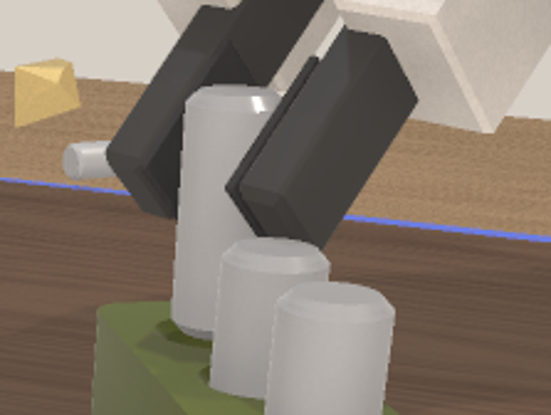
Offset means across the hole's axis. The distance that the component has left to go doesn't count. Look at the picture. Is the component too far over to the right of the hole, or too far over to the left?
right
